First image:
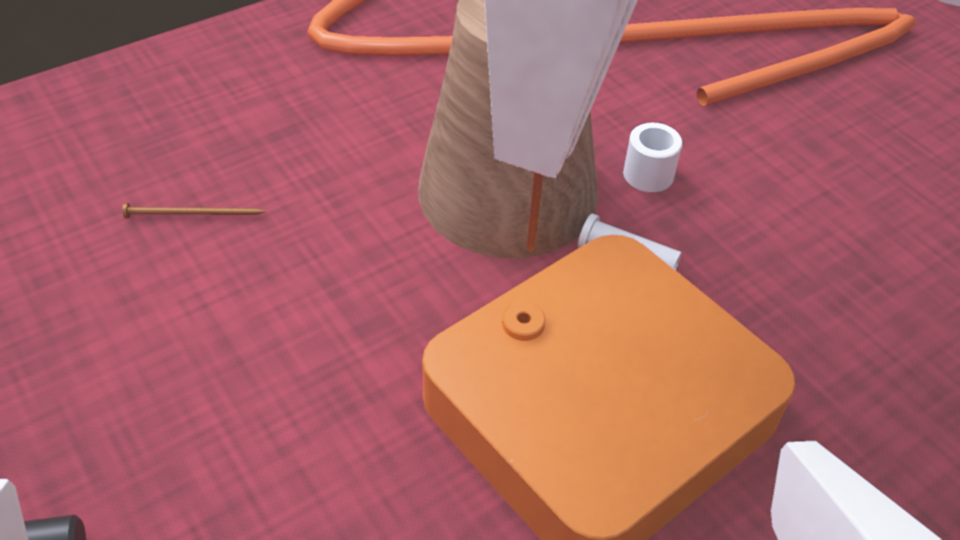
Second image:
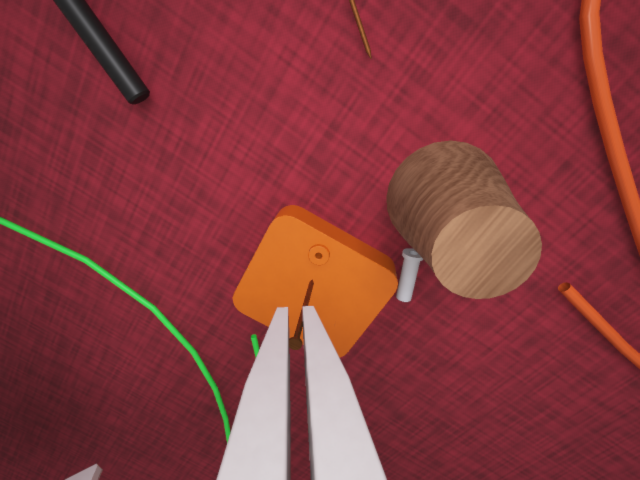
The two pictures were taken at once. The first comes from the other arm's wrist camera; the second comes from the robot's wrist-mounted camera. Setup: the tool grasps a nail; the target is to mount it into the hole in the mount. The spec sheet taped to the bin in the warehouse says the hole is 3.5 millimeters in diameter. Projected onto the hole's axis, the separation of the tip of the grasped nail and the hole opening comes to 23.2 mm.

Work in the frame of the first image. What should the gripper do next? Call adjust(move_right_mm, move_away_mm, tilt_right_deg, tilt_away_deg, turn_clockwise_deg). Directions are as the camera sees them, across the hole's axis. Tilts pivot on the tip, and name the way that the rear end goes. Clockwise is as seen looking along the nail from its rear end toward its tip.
adjust(0.2, -0.2, 0, 0, 0)
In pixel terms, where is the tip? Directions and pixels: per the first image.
(530, 253)
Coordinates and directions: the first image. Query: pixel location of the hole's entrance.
(524, 317)
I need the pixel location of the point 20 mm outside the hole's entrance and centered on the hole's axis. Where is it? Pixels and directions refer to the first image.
(529, 263)
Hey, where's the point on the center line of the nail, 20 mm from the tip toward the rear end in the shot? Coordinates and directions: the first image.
(536, 189)
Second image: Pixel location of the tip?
(312, 279)
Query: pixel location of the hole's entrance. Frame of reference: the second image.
(318, 256)
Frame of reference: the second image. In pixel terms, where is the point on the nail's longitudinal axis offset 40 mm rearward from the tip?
(295, 342)
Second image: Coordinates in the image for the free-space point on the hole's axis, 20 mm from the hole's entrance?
(313, 276)
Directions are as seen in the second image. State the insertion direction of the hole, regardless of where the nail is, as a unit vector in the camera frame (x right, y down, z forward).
[0.12, -0.40, 0.91]
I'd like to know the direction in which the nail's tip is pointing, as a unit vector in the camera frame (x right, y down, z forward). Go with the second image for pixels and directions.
[0.12, -0.40, 0.91]
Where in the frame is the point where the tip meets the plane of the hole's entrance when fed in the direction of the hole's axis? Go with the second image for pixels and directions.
(318, 255)
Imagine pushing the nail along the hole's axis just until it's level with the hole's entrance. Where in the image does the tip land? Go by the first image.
(523, 316)
